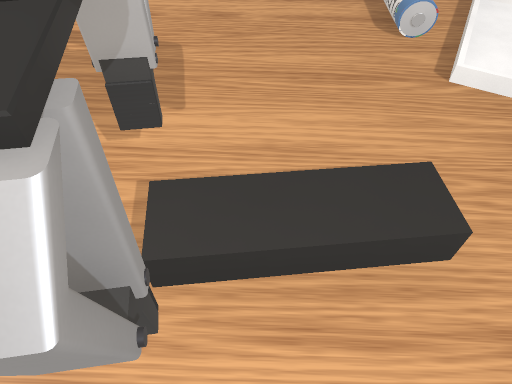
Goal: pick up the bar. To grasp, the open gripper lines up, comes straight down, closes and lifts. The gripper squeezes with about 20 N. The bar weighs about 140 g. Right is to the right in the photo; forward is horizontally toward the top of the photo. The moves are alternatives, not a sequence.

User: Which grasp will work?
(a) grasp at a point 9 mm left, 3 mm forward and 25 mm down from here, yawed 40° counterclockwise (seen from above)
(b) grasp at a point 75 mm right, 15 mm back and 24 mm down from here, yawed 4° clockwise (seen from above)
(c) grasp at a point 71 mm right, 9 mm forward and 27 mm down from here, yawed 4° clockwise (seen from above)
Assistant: (c)
